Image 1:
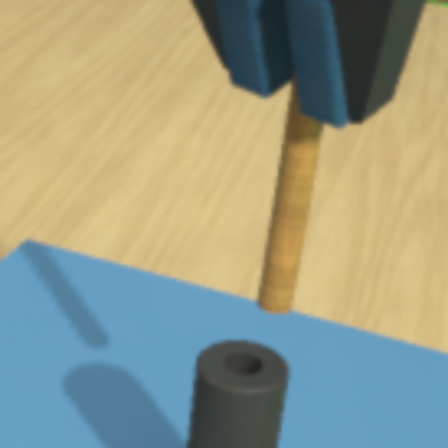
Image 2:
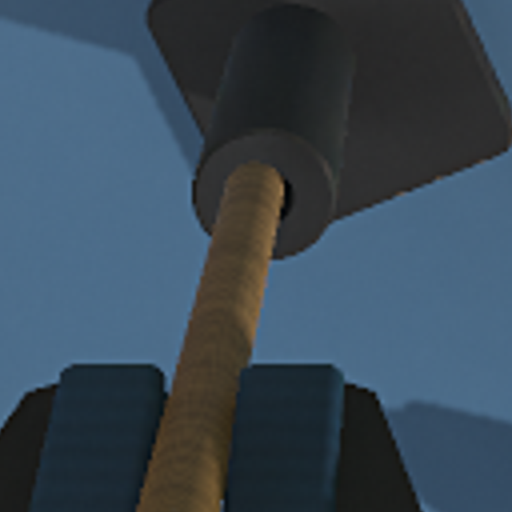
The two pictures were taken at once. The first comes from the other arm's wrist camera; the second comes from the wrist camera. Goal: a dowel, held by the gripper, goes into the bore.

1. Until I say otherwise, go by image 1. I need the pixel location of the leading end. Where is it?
(274, 305)
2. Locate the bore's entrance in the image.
(243, 363)
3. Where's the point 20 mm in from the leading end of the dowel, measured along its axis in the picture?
(299, 158)
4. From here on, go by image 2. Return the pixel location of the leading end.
(254, 189)
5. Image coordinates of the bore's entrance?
(263, 197)
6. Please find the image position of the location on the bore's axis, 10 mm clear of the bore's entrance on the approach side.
(250, 262)
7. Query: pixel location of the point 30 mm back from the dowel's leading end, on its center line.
(203, 408)
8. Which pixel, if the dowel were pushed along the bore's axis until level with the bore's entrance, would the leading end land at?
(263, 147)
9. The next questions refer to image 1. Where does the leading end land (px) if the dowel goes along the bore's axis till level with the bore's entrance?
(267, 352)
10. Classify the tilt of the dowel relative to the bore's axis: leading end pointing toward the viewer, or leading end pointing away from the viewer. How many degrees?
toward, 2.3 degrees
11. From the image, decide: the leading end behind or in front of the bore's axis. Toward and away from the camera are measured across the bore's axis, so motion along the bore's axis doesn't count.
behind
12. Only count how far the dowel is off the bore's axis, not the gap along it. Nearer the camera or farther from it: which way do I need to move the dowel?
Nearer the camera.
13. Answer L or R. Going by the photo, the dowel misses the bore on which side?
R
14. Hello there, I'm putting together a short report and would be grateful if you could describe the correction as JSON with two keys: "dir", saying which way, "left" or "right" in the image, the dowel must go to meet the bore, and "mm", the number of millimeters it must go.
{"dir": "left", "mm": 2.9}
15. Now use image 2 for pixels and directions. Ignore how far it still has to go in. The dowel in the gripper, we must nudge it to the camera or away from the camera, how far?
Away from the camera, 4.4 mm.
